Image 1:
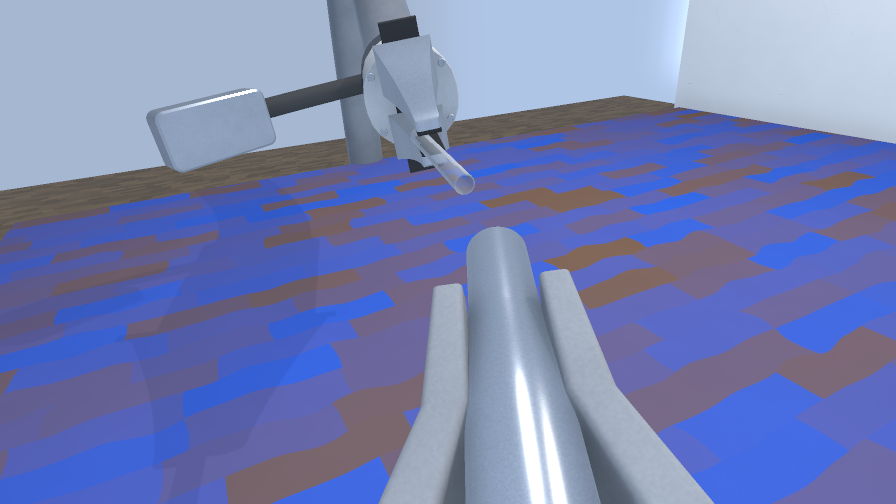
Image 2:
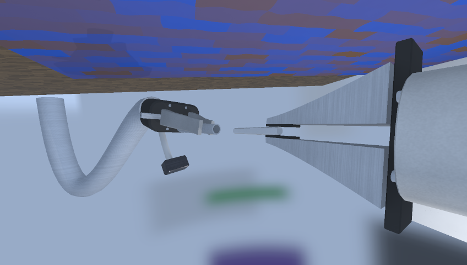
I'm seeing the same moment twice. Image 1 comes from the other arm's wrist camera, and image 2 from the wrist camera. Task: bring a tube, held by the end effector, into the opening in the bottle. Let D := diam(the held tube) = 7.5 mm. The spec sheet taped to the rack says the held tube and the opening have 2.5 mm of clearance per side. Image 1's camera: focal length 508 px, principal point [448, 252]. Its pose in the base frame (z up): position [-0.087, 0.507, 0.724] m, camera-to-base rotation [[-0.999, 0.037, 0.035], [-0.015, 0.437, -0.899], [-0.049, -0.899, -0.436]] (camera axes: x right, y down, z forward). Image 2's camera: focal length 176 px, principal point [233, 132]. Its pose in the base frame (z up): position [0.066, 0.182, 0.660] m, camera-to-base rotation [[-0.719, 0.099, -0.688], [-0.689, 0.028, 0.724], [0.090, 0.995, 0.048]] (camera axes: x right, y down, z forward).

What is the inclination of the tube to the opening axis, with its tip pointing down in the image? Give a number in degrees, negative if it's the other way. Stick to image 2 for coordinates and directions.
2
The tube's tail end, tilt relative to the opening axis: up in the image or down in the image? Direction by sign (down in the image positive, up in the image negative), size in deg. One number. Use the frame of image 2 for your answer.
-2
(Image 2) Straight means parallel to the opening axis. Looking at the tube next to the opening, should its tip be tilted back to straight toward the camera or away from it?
Its tip should be tilted back toward the camera.
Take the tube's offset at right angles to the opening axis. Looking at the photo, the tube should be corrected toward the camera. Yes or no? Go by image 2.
No
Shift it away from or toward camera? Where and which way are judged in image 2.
Away
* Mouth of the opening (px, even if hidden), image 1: [496, 253]
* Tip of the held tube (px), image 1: [464, 184]
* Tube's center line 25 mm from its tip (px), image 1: [446, 165]
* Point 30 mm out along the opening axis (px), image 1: [489, 204]
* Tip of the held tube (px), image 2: [235, 131]
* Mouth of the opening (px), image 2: [216, 129]
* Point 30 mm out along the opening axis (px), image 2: [230, 130]
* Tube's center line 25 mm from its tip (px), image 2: [246, 130]
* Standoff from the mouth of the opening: 47.7 mm
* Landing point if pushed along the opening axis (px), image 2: [212, 129]
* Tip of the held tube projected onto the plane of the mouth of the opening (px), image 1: [467, 255]
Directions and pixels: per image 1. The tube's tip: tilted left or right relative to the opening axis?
Right
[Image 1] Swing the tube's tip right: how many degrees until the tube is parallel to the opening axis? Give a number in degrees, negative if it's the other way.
-16
